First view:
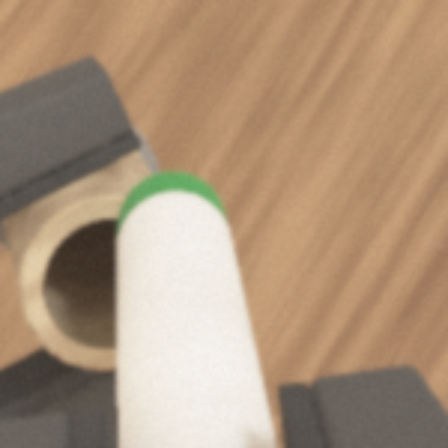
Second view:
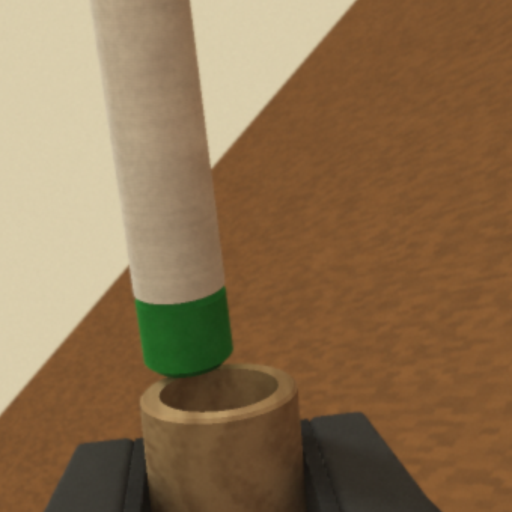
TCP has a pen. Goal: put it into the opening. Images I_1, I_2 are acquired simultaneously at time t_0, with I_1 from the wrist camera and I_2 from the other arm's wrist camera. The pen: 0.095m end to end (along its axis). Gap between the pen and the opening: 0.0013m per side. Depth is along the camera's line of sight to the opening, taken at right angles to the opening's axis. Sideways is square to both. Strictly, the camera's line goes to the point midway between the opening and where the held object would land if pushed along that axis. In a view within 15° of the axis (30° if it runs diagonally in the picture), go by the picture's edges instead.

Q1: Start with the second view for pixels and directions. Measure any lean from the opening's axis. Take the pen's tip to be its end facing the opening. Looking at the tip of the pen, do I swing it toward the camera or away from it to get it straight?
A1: Toward
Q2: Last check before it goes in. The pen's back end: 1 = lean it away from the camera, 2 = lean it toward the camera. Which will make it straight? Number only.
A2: 1
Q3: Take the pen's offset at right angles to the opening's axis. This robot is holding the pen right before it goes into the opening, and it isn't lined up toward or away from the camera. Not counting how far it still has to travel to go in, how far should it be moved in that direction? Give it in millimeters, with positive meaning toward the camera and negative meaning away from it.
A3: +8.0 mm
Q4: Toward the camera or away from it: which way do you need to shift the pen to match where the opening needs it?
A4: Toward
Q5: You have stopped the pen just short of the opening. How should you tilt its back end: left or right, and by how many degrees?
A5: Right, 2°
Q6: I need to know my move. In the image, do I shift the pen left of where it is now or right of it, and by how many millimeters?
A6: Right of it, 3.0 mm
